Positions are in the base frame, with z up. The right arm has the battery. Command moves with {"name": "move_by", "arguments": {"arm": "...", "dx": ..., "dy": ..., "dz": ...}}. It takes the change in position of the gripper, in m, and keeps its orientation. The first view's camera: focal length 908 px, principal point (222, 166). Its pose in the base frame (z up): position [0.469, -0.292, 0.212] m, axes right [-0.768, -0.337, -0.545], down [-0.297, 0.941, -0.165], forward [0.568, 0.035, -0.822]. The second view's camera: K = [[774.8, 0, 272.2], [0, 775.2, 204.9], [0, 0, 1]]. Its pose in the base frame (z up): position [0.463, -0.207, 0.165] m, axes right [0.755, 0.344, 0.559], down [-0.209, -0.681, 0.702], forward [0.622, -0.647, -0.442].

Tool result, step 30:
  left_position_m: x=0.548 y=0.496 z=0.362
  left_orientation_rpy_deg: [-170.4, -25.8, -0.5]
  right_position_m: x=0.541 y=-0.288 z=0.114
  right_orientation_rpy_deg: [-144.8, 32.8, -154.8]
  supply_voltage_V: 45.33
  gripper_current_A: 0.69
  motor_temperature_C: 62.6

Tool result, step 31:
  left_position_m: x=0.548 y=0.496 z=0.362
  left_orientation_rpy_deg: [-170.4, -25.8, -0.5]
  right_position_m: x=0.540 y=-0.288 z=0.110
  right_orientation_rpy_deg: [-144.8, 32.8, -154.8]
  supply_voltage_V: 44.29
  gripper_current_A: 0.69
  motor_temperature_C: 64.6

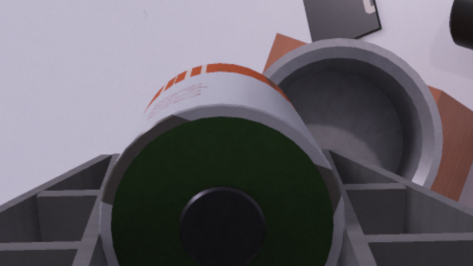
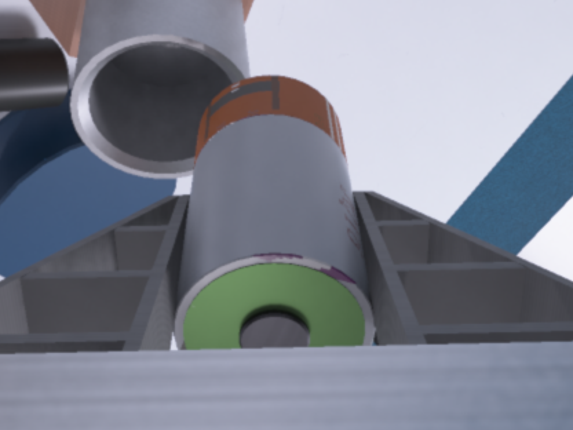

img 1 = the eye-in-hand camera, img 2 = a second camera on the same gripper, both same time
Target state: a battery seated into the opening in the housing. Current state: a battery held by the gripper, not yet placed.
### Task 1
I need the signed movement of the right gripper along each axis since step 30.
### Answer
x=-0.001 y=0.000 z=-0.004

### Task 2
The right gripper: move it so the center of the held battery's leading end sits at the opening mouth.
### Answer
{"name": "move_by", "arguments": {"arm": "right", "dx": -0.010, "dy": -0.007, "dz": -0.018}}

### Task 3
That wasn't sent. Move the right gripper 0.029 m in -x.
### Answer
{"name": "move_by", "arguments": {"arm": "right", "dx": -0.029, "dy": 0.000, "dz": 0.000}}
